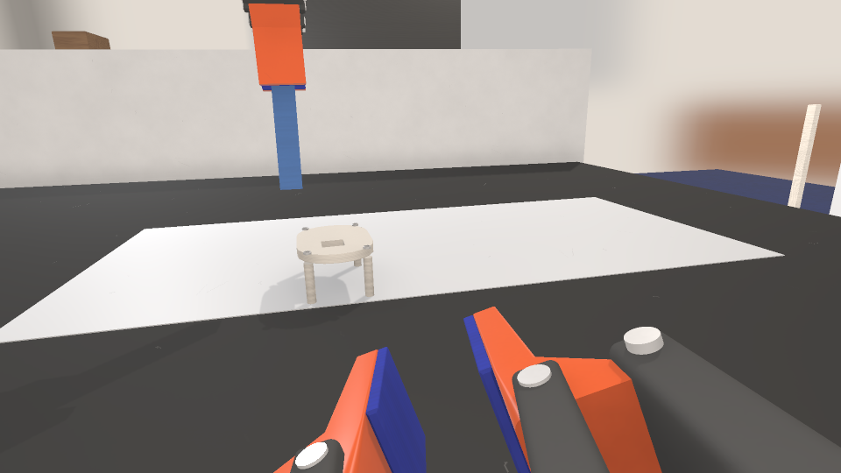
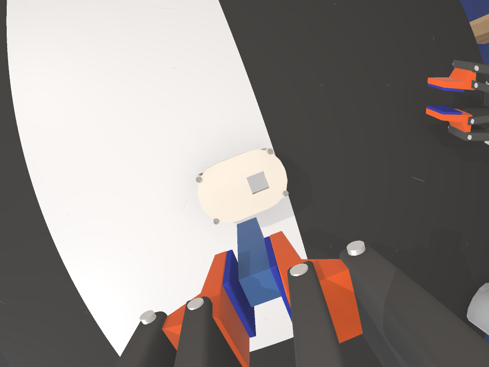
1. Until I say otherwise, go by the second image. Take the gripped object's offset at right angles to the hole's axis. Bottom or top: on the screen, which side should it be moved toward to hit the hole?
top

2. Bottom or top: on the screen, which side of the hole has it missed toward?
bottom

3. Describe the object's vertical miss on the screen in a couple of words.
Too far down

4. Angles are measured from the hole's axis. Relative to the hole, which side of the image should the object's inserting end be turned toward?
Left

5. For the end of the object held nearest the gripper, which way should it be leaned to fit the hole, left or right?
right

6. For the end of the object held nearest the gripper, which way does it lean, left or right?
left

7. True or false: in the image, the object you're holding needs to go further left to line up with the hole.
False
